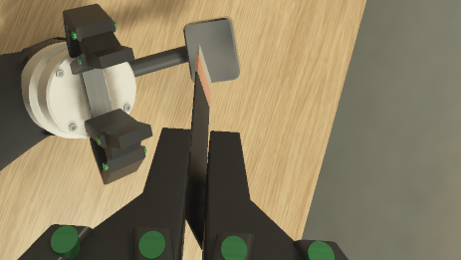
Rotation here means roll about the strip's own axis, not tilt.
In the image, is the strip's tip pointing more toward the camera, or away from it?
away

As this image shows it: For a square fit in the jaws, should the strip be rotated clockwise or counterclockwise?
clockwise
